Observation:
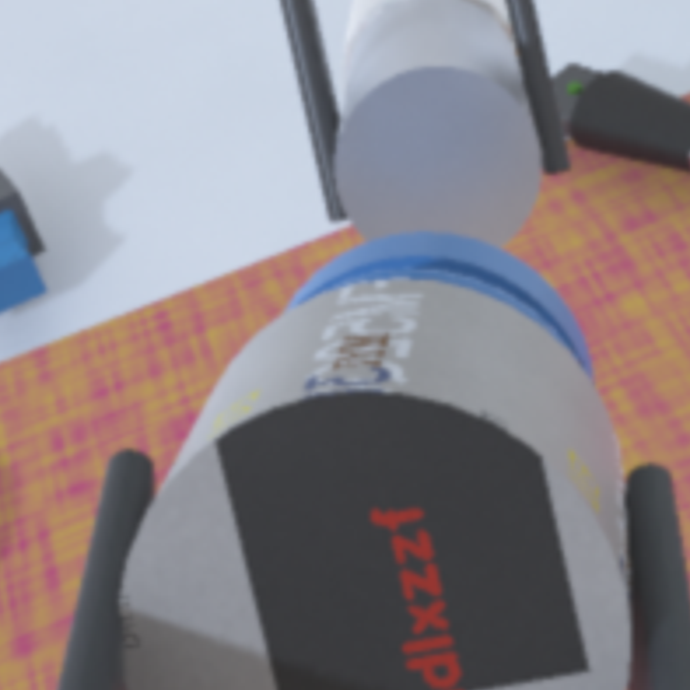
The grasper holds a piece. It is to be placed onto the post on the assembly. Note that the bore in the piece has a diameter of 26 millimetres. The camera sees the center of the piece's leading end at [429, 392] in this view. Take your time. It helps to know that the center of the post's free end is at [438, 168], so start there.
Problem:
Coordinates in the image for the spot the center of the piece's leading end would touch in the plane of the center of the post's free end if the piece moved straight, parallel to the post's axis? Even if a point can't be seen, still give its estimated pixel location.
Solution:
[425, 224]

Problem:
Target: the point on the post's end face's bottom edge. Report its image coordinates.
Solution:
[438, 268]

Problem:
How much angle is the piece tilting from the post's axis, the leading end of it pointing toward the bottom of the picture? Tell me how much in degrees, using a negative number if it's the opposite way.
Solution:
0

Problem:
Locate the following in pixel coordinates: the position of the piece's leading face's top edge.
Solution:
[429, 231]

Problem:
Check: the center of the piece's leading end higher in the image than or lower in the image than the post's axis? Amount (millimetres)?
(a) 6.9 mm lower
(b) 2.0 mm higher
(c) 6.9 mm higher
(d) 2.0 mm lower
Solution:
a

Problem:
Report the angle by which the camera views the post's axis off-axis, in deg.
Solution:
12 deg

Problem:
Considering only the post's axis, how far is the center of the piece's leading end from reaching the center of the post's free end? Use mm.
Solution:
Unclear from nearly end-on: about 54 to 82 mm. A look from the side would settle it.

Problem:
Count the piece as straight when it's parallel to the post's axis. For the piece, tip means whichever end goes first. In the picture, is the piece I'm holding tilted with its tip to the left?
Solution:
No

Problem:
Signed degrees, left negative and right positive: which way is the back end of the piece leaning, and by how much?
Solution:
-4°

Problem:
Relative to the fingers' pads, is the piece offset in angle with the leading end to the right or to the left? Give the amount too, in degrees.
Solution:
Right, 4 deg

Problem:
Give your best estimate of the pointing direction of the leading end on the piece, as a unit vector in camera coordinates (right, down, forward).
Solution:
[0.07, -0.17, 0.98]
